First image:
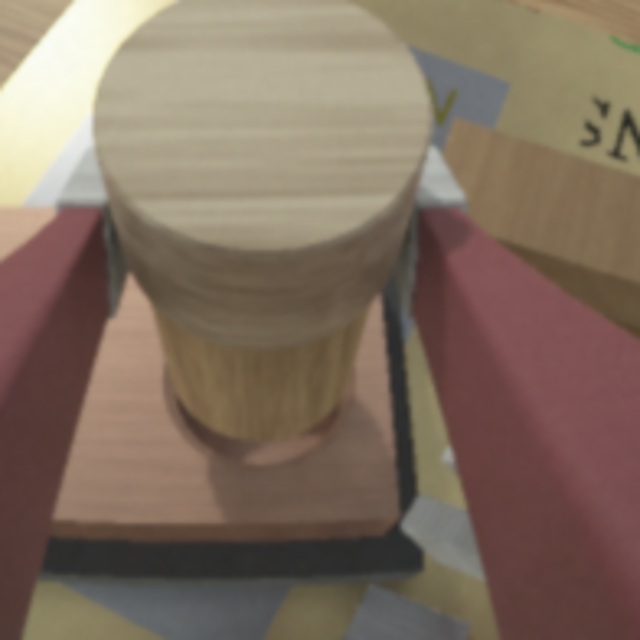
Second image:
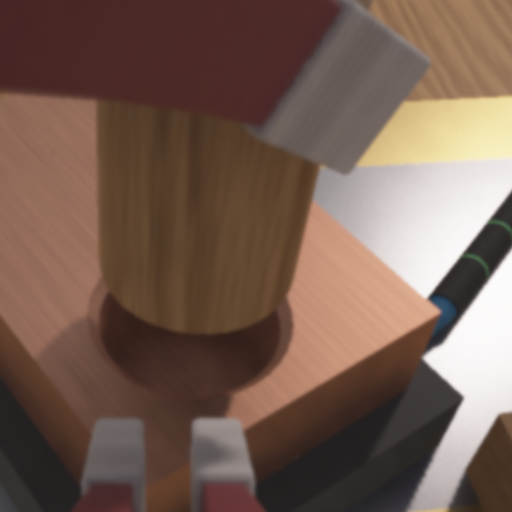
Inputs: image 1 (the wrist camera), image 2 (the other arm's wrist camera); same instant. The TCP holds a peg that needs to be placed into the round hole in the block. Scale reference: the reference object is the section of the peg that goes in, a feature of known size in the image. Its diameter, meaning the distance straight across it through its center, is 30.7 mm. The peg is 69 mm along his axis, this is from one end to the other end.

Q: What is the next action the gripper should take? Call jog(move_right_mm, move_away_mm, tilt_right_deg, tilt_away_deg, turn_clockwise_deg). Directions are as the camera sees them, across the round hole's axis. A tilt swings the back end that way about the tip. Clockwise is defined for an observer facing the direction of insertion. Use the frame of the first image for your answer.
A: jog(-0.1, 0.0, 0, 0, 0)
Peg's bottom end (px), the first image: (260,352)
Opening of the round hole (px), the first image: (259,379)
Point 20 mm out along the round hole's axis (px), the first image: (259,339)
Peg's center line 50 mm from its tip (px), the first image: (261,201)
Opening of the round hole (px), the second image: (190,314)
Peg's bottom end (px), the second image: (197,258)
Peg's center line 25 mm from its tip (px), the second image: (211,127)
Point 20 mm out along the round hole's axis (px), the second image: (199,228)
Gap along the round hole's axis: 13.7 mm
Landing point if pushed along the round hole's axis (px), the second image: (191,315)
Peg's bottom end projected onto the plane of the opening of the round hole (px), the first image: (260,379)
